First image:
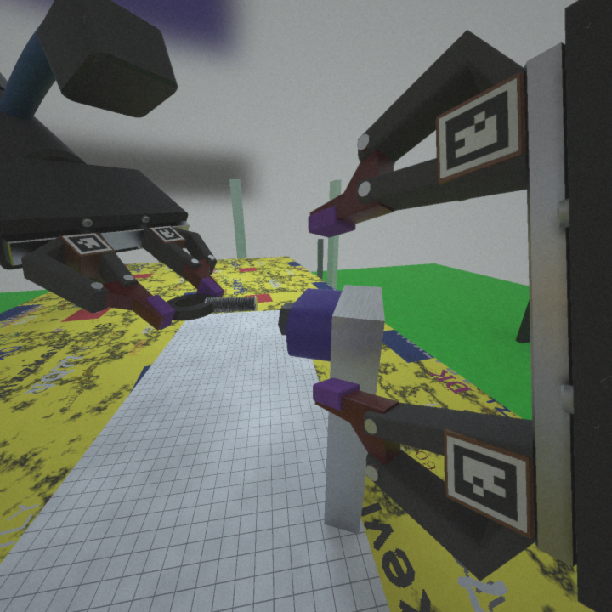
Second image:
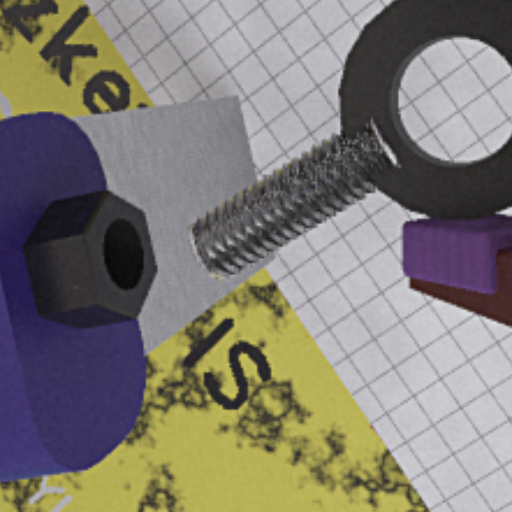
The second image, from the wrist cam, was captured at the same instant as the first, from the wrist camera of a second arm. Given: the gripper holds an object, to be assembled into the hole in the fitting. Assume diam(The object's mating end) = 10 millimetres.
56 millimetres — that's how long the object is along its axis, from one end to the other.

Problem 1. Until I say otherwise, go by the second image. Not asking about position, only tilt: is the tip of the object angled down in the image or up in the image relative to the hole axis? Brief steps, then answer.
Tip at [209, 250]
30 mm back along its center line: [388, 141]
If it were straight, that would be at [414, 209]
The difference has a component of 71.7 px up in the image
At about 7.59 px/mm, that's 71.7 / 7.59 = 9.4 mm
Its tail end leans asin(9.4 / 30) = 18° that way, so its tip points down in the image
Answer: down
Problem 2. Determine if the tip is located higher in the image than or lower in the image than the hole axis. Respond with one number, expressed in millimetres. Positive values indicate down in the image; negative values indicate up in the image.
1.9
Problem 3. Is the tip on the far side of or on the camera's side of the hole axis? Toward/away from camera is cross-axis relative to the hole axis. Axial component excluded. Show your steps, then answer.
The second image: tip at [209, 250], hole at [124, 253]
The first image: tip at [256, 303], hole at [283, 318]
Let g be the gap along the axis, d the offset away from the second image's camera, and s the offset downward in the second image
s ≈ 1.9 mm
In the second image it looks 11.2 mm out along the axis: 0.85 g + 0.53 d = 11.2
In the first image it looks -7.5 mm across the axis (down is positive): 0.84 d - 0.54 s = -7.5
Solving: g = 18.0 mm, d = -7.7 mm
Answer: camera's side
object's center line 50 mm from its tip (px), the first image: [175, 306]
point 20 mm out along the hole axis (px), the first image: [253, 315]
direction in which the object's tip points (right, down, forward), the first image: [1.00, -0.04, 0.06]
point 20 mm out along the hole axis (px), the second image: [242, 230]
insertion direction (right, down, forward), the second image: [-0.95, 0.22, 0.21]
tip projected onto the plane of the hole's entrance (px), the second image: [97, 272]
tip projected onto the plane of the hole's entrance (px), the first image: [283, 306]
